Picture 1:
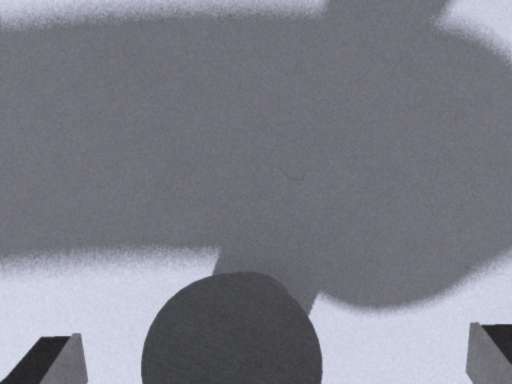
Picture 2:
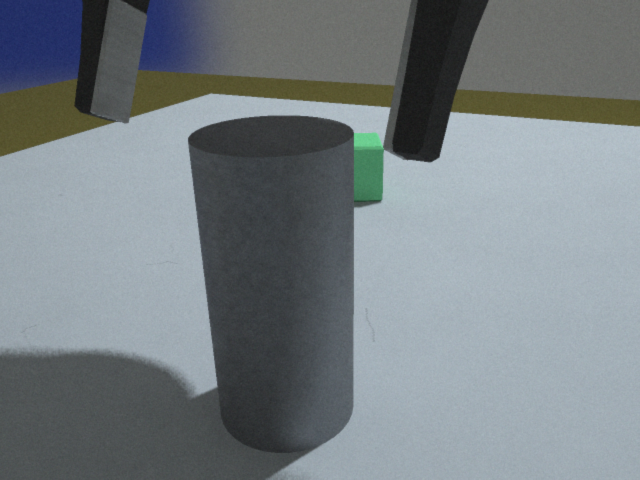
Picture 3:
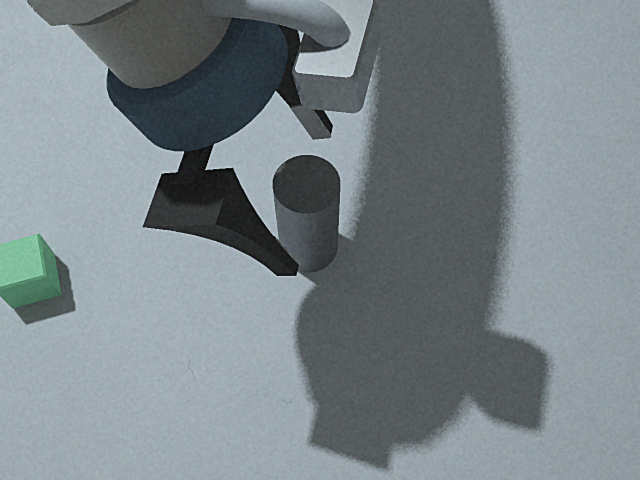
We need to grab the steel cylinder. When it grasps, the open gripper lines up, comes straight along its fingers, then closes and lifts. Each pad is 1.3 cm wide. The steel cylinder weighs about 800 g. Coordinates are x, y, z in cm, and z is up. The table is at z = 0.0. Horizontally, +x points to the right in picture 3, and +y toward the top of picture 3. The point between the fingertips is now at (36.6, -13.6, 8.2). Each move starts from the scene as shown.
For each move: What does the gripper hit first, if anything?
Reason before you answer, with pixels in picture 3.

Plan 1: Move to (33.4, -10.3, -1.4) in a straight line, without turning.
Path of the gripper's tip: (307, 198) to (264, 225)
Height above the table: 8.2 cm to -1.4 cm
After 9.0 cm, a finger hits the table at (247, 276).
Answer: The table

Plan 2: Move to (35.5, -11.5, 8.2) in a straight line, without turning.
Path of the gripper's tip: (307, 198) to (287, 167)
Height above the table: 8.2 cm to 8.2 cm
Nothing is in the way.
Answer: Nothing

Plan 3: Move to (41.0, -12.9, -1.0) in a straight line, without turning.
Path of the gripper's tip: (307, 198) to (372, 256)
Height above the table: 8.2 cm to -1.0 cm
After 8.9 cm, a finger hits the table at (345, 306).
Answer: The table

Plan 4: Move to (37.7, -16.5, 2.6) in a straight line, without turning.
Path of the gripper's tip: (307, 198) to (325, 283)
Height above the table: 8.2 cm to 2.6 cm
After 3.1 cm, a finger hits the steel cylinder at (311, 169).
Answer: The steel cylinder
